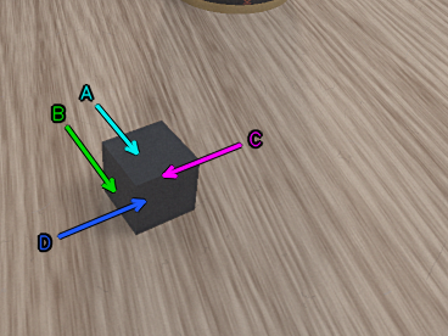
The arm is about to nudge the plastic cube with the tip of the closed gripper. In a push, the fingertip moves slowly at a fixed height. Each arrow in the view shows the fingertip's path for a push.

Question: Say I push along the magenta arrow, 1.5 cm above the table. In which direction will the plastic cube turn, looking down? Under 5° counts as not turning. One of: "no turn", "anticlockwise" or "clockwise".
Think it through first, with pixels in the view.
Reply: The push goes from [239, 145] to [164, 175].
In the view, it goes mostly left.
The center of mass is at [149, 176]. Projected to the push's height, it's at [149, 167].
The push's line passes below the center of mass.
Pushing left, below the center of mass, turns it clockwise.
Answer: clockwise
